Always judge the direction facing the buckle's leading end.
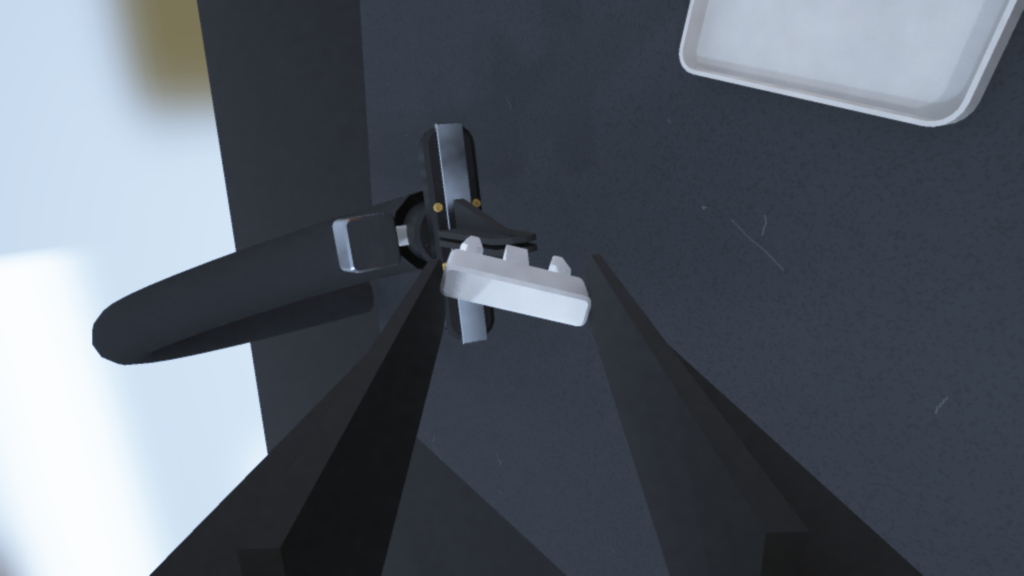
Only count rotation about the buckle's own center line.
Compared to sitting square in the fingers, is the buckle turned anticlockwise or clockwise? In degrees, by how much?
16 degrees anticlockwise

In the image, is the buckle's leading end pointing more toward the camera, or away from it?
Away
